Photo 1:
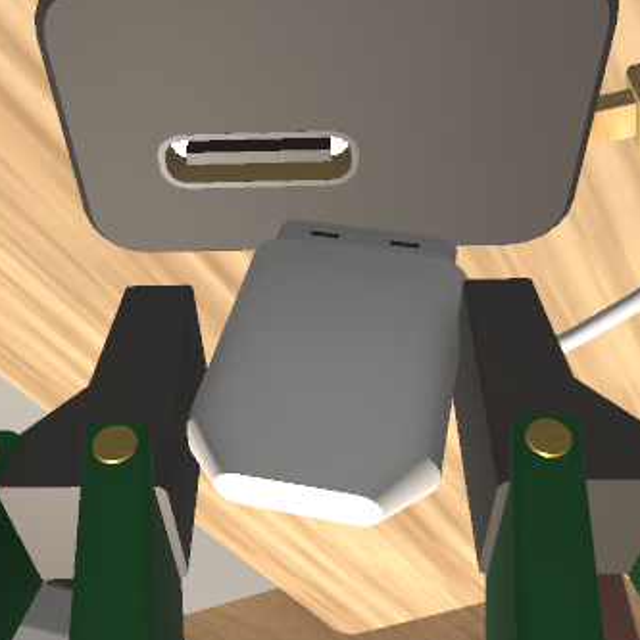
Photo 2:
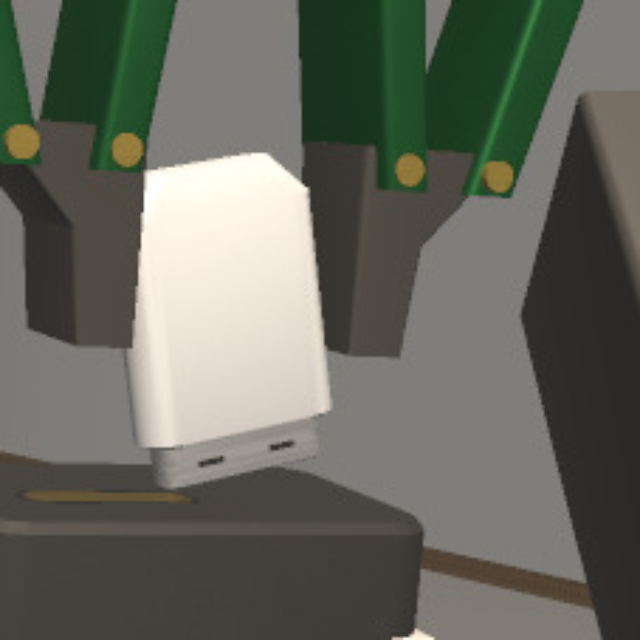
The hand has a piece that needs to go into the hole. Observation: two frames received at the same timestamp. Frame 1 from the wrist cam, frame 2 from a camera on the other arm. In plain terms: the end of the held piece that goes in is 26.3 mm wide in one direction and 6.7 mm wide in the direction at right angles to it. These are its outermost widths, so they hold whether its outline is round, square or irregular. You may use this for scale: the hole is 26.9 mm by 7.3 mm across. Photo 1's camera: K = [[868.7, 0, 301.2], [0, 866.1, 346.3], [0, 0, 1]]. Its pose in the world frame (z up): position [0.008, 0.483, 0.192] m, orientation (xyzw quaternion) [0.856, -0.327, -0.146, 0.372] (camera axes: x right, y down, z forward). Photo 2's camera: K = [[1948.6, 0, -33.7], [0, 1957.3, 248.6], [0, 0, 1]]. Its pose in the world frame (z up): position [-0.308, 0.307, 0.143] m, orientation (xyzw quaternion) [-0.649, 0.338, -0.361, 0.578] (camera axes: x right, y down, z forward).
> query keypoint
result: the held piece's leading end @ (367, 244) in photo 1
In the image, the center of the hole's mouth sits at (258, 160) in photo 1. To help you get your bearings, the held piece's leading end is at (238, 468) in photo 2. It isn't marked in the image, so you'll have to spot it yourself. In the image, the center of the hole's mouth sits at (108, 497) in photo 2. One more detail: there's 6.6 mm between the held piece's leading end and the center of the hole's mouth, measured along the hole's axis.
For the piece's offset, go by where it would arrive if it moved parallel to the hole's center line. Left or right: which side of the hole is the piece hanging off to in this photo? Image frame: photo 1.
right

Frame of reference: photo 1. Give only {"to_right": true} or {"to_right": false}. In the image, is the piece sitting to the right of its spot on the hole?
{"to_right": true}

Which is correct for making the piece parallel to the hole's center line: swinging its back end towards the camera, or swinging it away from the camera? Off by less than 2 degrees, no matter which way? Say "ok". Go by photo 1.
ok

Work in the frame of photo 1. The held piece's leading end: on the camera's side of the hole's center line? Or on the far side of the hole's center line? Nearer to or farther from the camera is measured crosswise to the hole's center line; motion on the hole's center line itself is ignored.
Far side

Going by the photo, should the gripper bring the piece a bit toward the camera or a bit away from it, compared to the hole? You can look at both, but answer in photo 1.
A bit toward the camera, 10.2 mm.

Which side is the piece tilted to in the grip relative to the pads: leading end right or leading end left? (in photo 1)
Right

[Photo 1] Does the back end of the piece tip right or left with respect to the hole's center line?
Left

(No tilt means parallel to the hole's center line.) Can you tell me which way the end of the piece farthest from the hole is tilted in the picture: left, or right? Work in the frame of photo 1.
Left
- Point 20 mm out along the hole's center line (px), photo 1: (251, 251)
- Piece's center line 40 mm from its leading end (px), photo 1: (307, 462)
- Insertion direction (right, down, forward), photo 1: [0.01, -0.73, 0.68]
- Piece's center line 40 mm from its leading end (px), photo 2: (208, 200)
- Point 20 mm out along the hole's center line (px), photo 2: (119, 364)
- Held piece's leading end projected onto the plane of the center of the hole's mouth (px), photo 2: (234, 513)
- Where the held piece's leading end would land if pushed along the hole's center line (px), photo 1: (365, 215)

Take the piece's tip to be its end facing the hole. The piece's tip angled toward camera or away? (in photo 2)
away
